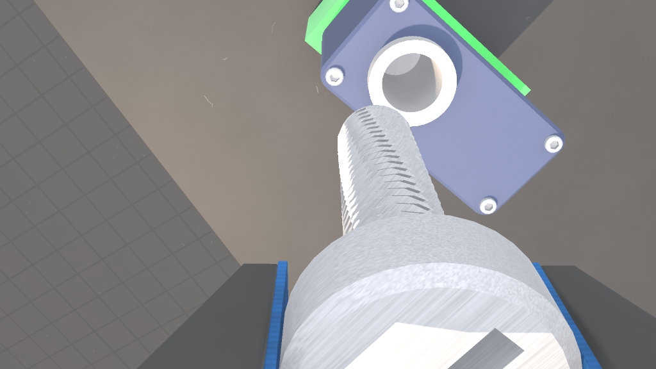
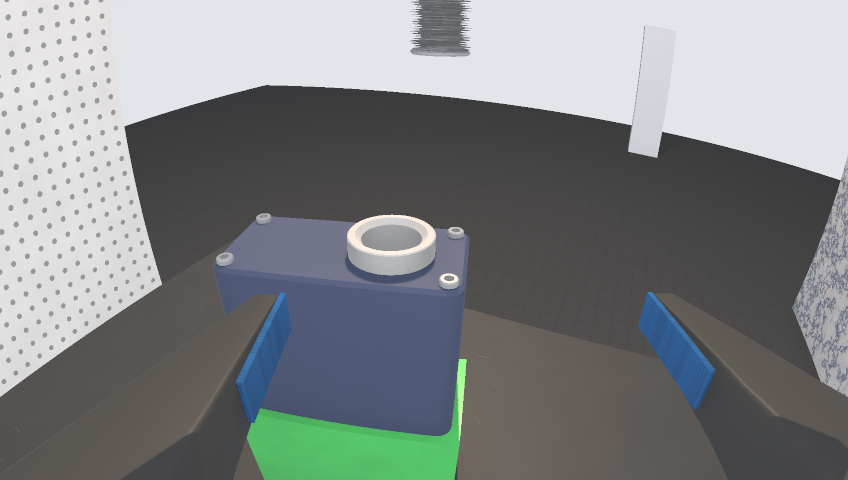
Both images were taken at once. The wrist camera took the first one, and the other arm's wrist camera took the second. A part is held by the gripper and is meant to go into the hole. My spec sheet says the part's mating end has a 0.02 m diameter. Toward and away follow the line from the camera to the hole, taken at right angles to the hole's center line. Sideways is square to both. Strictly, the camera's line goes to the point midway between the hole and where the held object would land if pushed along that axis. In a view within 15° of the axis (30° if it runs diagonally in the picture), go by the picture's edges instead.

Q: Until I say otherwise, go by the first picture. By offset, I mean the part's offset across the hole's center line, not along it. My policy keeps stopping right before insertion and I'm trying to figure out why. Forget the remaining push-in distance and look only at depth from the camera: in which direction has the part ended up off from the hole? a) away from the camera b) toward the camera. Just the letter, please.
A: b
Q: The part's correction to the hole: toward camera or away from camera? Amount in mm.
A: Away from camera, 7.2 mm.
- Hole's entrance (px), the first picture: (412, 84)
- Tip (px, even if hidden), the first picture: (375, 139)
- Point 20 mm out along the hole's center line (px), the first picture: (420, 100)
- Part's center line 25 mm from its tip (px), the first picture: (382, 176)
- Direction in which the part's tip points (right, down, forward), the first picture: [0.00, -0.40, 0.92]
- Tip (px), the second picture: (440, 54)
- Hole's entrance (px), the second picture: (391, 233)
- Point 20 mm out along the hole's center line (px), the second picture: (390, 179)
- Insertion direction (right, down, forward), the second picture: [-0.02, 0.88, 0.47]
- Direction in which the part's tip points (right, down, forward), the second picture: [-0.02, 0.88, 0.48]
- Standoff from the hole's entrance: 60.4 mm
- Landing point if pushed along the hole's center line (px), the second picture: (434, 222)
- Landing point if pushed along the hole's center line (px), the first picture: (362, 81)
